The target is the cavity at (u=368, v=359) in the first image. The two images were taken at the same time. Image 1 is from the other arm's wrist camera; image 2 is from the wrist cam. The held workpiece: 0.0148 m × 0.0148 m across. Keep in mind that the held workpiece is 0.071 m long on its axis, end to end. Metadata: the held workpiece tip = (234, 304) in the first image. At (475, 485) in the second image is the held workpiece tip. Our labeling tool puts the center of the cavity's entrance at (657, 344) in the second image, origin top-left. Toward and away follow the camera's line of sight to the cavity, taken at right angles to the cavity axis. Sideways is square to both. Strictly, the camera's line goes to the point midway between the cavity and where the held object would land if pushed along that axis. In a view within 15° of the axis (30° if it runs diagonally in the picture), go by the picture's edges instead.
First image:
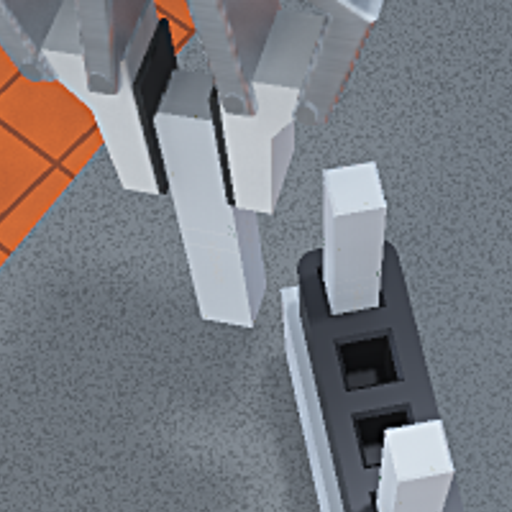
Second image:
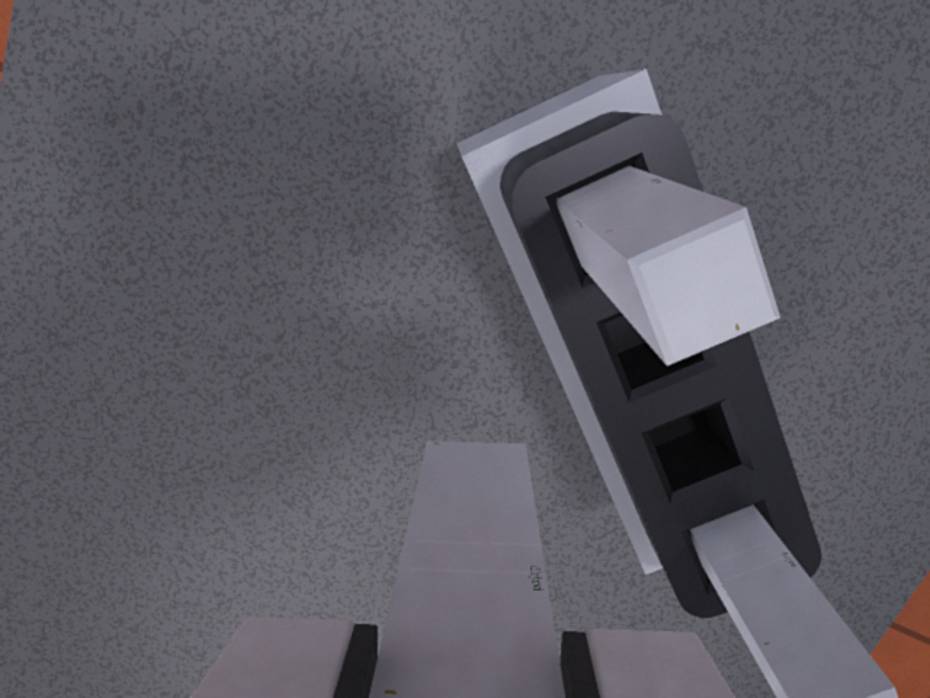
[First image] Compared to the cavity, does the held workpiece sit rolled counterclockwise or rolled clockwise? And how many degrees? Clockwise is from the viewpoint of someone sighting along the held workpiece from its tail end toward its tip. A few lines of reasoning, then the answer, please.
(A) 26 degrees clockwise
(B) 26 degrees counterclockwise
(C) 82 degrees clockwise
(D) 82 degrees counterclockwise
Across its tip, its midline runs from (213, 300) to (256, 308)
Matched to the cavity, that would run from (212, 308) to (257, 299)
So it's rolled about 26° clockwise
=> A

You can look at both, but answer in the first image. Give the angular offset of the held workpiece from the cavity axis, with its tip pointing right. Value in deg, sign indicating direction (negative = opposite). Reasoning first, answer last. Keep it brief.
Tip at (234, 304)
50 mm back along its center line: (208, 168)
If it were straight, that would be at (215, 190)
The difference has a component of 6.6 px left
At about 4.22 px/mm, that's 6.6 / 4.22 = 1.6 mm
Its tail end leans asin(1.6 / 50) = 2° that way, so its tip points right
=> +2

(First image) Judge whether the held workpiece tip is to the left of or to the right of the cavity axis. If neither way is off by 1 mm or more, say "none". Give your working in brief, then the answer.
Tip at (234, 304), cavity at (368, 359)
Gap along the axis ≈ 35.5 mm
Pushed straight in, it lands at (245, 364)
Its miss has a component of 123.9 px left
Scale that way ≈ 3.15 px/mm
Offset = 123.9 / 3.15 = 39.3 mm
=> Left

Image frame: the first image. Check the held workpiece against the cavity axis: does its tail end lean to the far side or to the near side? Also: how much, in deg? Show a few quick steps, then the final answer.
Tip at (234, 304)
50 mm back along its center line: (208, 168)
If it were straight, that would be at (215, 190)
The difference has a component of 22.7 px to the far side
At about 3.65 px/mm, that's 22.7 / 3.65 = 6.2 mm
Its tail end leans asin(6.2 / 50) = 7° that way, so its tip points to the near side
=> 7 degrees to the far side
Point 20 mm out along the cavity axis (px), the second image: (691, 382)
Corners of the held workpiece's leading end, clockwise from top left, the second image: (433, 444), (518, 447), (515, 525), (432, 522)
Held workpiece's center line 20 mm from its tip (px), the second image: (473, 551)
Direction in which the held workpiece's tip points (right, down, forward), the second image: [0.03, -0.23, 0.97]
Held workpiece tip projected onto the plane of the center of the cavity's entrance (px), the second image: (466, 394)

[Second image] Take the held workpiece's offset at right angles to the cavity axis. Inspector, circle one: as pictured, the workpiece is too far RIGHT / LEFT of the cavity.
Left
